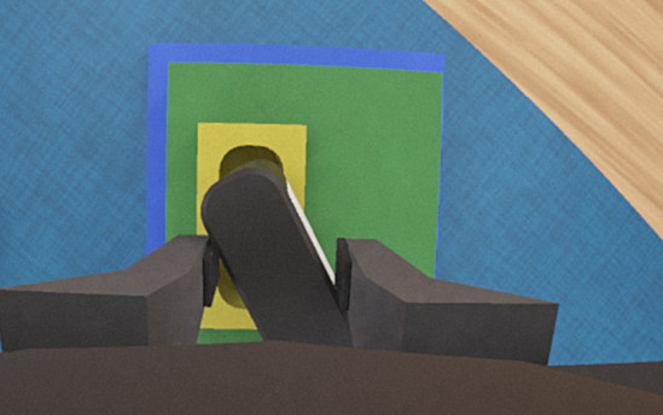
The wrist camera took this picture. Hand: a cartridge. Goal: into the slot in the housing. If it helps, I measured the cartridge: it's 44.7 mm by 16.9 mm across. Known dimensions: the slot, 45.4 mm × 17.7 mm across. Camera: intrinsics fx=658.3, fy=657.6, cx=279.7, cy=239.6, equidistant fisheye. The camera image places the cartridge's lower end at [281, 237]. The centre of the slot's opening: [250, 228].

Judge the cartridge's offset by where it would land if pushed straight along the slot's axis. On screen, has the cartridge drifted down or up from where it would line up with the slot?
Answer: Down
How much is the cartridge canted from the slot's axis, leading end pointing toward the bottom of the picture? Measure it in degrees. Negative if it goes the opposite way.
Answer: 0
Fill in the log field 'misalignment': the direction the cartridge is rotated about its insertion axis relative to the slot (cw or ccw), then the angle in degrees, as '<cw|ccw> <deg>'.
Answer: ccw 28
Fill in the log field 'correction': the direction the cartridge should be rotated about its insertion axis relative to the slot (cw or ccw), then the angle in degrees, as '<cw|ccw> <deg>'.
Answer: cw 28
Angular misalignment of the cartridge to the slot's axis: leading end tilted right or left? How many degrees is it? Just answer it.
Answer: right, 3 degrees
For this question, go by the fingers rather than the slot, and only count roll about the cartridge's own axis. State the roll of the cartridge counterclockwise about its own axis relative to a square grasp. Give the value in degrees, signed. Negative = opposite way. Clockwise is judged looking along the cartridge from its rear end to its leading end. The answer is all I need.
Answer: 28
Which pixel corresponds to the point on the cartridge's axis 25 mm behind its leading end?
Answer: [281, 253]
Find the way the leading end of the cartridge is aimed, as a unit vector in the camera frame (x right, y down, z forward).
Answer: [0.00, -0.15, 0.99]
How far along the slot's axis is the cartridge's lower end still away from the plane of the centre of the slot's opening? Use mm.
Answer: Unclear when looking along the axis: roughly 0 to 13 mm. A side view would help.
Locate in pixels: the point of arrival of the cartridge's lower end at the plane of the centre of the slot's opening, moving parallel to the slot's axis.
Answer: [280, 237]
